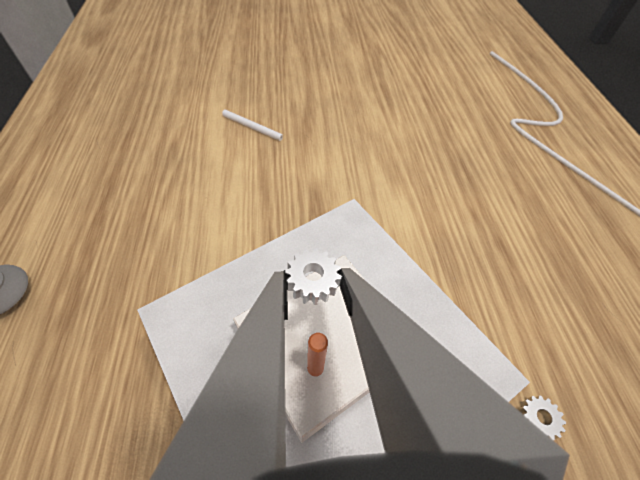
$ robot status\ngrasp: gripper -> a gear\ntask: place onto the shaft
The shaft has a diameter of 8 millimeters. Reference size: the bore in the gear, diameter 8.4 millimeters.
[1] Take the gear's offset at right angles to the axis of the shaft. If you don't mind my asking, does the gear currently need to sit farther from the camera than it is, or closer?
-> closer
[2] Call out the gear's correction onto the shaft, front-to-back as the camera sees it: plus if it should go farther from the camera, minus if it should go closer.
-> -23.2 mm
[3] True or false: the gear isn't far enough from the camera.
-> False
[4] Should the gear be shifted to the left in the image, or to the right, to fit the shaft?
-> It should be shifted to the right.
